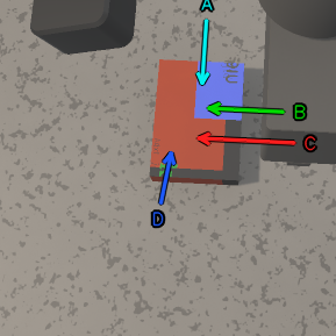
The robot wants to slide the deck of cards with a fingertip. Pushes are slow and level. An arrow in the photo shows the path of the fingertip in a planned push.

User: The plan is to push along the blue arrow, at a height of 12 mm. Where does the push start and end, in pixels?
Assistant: From (160, 203) to (171, 153)

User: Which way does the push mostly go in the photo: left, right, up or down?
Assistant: up

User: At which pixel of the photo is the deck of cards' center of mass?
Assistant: (198, 122)

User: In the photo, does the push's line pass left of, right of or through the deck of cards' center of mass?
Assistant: Left of it

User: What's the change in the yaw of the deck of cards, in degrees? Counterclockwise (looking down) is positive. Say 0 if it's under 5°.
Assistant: -9
